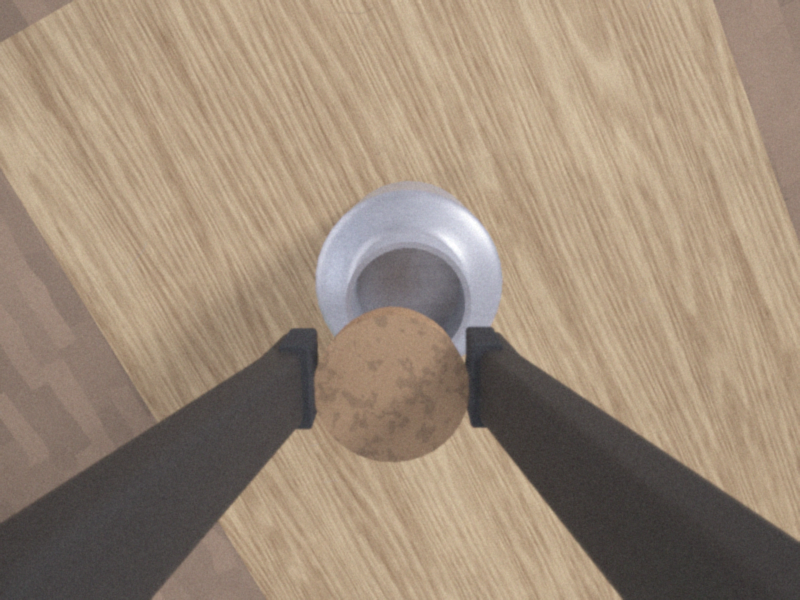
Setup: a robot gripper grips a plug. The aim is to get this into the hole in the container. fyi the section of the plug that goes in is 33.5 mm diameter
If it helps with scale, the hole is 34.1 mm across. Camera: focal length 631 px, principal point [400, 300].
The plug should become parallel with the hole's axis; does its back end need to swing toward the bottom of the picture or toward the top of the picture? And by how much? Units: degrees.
0°
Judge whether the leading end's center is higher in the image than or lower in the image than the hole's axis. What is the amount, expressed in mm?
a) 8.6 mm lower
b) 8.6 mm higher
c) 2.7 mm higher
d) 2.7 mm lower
a
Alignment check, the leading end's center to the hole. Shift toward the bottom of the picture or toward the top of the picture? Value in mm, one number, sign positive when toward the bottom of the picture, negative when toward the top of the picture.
-8.6
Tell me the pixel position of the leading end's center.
[392, 360]
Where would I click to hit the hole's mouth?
[408, 304]
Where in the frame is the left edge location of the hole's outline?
[351, 304]
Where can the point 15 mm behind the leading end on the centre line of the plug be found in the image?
[392, 380]
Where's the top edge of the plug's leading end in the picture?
[392, 306]
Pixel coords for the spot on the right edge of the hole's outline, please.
[465, 304]
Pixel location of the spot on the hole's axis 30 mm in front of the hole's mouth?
[407, 332]
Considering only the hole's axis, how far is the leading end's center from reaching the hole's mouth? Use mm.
Can't tell exactly when looking along the axis: roughly 23 to 43 mm. A look from the side would settle it.
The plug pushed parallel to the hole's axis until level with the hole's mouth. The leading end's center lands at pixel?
[395, 332]
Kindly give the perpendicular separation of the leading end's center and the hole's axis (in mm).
9.4
